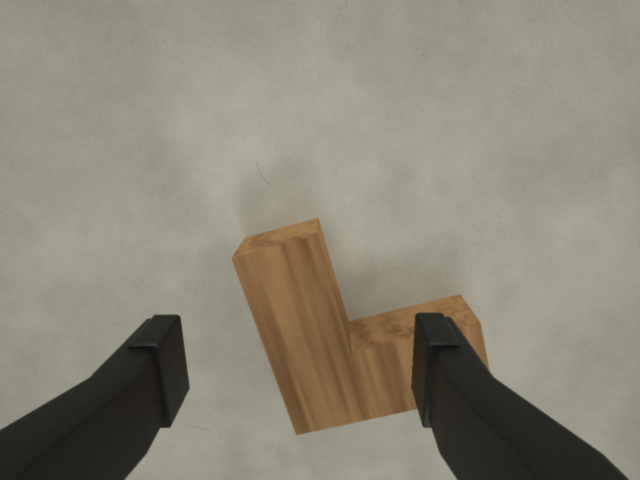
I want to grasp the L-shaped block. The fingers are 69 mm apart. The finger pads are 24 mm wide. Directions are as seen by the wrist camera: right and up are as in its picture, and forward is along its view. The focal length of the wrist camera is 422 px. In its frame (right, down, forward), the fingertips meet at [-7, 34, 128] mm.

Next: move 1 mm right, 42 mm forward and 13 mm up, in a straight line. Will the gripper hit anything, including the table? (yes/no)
yes

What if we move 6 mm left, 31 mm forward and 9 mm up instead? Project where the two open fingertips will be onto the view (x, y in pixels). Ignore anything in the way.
[195, 306] and [378, 305]

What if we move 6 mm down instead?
[185, 371] and [412, 371]
